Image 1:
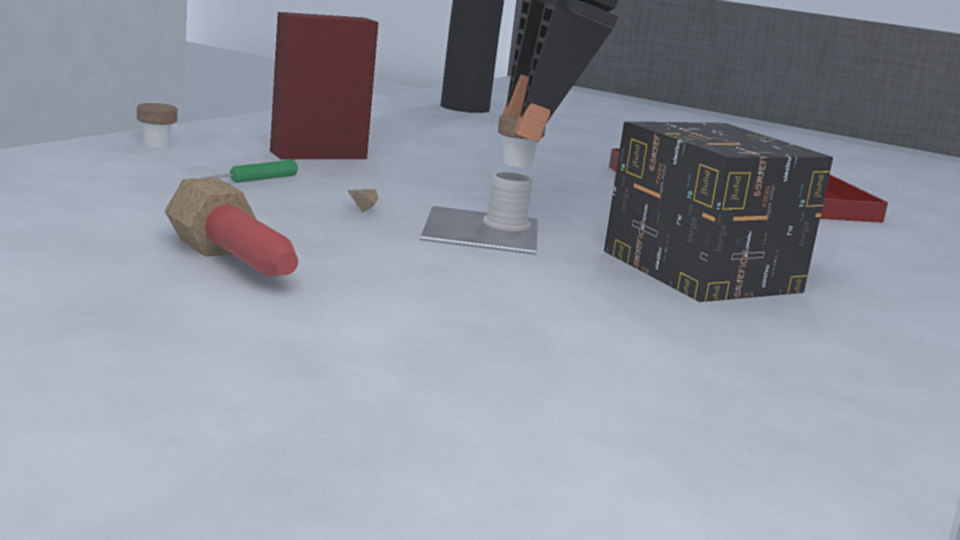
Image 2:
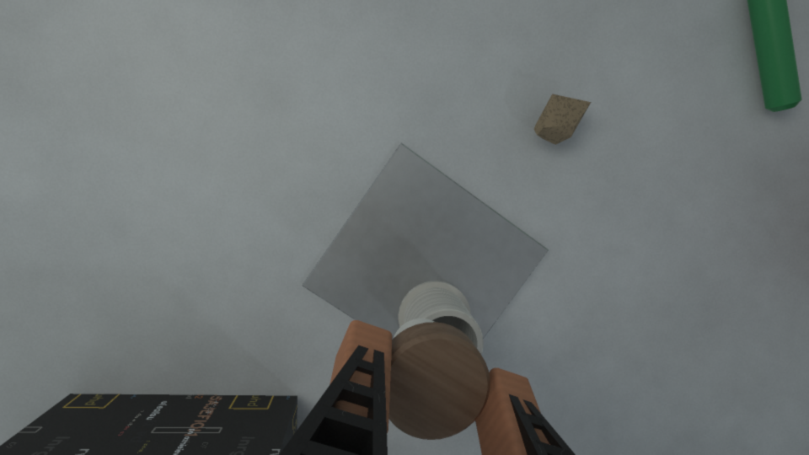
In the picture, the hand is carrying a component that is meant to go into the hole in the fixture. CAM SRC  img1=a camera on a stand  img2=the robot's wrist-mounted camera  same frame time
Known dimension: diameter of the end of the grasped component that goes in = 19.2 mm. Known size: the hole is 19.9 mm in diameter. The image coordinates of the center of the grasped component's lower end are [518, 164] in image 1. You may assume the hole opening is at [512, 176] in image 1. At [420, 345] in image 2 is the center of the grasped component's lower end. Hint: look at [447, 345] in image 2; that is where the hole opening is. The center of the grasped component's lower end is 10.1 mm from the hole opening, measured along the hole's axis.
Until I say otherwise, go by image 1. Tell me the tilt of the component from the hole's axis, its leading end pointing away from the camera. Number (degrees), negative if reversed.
-1

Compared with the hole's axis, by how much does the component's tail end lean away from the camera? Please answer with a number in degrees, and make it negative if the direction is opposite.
1

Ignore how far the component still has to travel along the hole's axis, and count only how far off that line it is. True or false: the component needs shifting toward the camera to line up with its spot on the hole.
False

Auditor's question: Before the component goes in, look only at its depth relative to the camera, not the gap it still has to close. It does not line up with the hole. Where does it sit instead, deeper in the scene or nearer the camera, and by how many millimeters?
Nearer the camera, 10.7 mm

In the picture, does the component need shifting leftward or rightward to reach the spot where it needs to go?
It needs shifting leftward.
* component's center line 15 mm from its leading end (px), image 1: [520, 138]
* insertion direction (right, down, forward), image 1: [-0.11, 0.95, 0.30]
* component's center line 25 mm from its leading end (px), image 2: [434, 385]
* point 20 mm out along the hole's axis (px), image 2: [459, 373]
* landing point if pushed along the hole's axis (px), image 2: [416, 333]
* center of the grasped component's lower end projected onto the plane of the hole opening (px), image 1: [515, 181]
